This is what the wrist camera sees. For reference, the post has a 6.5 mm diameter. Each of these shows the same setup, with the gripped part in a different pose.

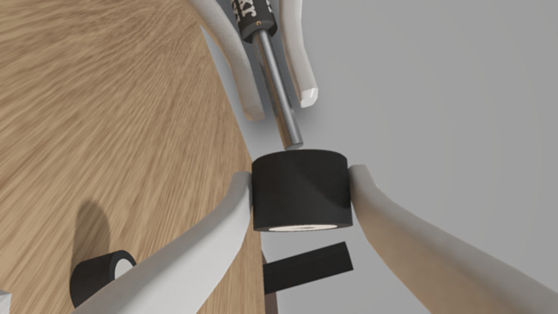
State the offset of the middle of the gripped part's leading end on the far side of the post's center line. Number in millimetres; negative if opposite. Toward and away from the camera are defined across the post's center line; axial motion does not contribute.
0.6
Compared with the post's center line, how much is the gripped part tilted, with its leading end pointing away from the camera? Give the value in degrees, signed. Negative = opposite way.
2
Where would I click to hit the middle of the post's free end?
x=294, y=147
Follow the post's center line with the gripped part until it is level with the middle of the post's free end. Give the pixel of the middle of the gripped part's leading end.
x=294, y=147

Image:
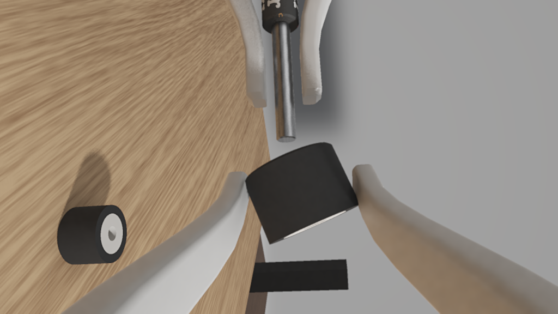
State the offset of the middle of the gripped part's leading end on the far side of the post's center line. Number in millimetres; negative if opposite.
-1.9
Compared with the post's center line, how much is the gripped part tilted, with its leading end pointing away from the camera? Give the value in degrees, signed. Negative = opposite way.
-1
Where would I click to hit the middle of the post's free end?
x=286, y=140
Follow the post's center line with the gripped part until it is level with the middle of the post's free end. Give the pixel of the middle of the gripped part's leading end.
x=286, y=138

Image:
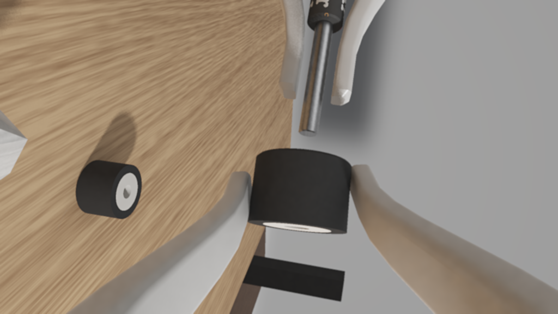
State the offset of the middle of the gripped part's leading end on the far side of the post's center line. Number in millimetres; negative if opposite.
-6.2
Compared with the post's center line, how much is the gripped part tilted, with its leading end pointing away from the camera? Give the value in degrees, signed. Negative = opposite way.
0
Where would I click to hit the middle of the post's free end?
x=307, y=133
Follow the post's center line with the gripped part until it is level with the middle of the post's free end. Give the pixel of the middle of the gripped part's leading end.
x=308, y=128

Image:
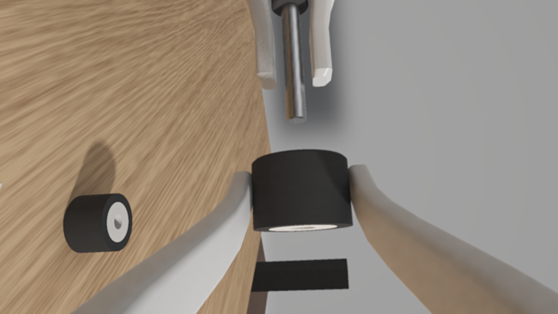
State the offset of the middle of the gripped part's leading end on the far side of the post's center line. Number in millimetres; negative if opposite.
0.0
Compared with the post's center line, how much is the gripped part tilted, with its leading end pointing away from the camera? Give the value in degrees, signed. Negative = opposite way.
0
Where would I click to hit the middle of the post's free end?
x=296, y=120
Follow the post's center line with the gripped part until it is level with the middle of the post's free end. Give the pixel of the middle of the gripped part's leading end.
x=296, y=120
